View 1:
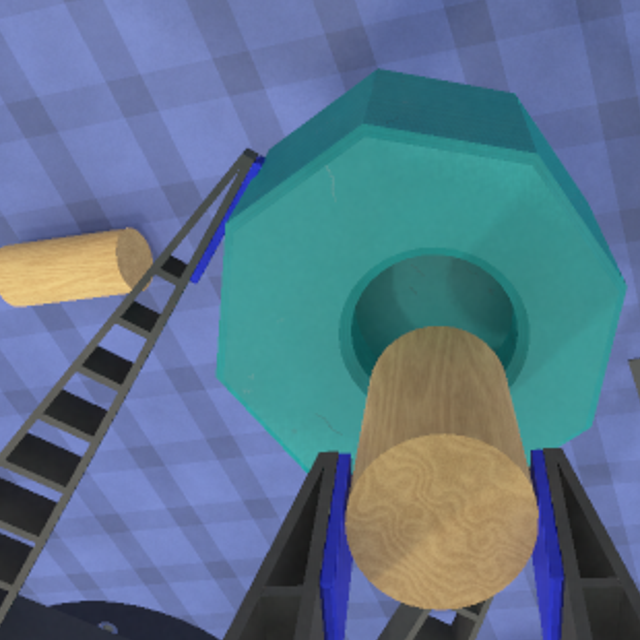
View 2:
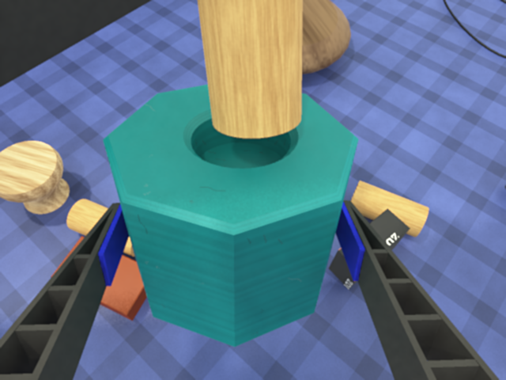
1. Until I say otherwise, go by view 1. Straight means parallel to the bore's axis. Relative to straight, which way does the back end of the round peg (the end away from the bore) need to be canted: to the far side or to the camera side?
Far side
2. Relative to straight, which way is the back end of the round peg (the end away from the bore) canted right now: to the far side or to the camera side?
Camera side
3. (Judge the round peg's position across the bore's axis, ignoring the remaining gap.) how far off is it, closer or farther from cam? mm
farther, 6.7 mm
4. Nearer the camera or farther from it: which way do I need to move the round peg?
Nearer the camera.
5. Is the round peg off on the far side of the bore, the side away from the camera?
Yes
